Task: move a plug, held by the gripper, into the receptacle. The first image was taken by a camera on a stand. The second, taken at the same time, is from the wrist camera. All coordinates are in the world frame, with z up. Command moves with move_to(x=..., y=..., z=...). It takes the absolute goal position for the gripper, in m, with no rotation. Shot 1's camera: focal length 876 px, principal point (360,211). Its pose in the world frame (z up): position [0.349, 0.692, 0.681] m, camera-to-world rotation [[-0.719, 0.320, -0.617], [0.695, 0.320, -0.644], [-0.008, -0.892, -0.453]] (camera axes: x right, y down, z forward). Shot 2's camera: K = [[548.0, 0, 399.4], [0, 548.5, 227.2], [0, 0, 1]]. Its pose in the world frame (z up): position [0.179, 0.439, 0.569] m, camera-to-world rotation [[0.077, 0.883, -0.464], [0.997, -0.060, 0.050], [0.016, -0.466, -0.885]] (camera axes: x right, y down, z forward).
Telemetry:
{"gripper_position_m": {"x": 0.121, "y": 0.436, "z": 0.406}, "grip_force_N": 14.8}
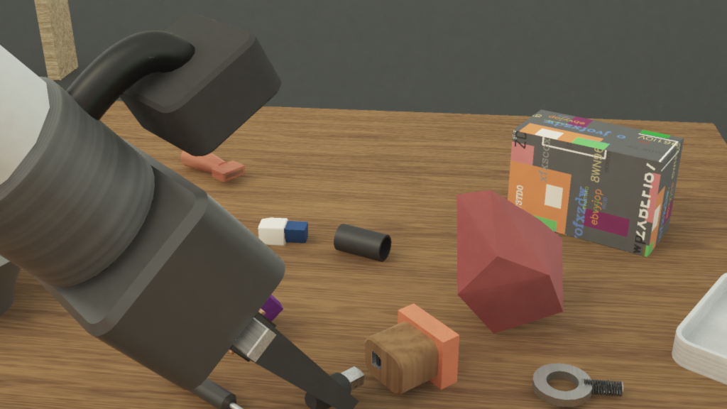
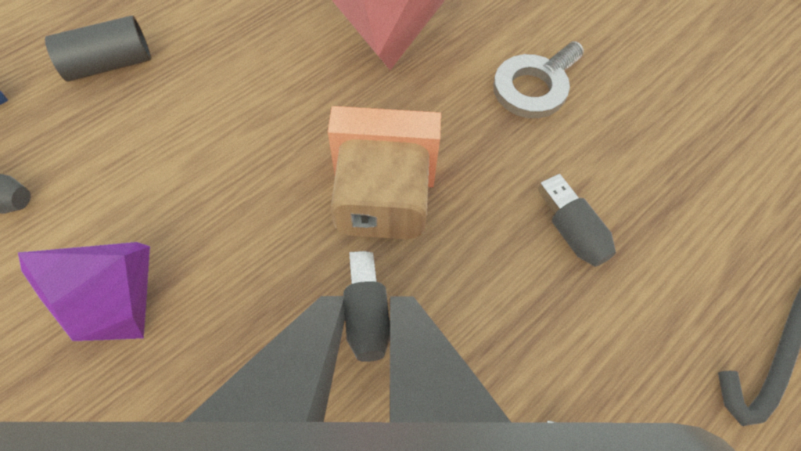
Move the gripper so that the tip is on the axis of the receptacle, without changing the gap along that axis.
move_to(x=0.121, y=0.436, z=0.411)
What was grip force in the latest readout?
14.8 N
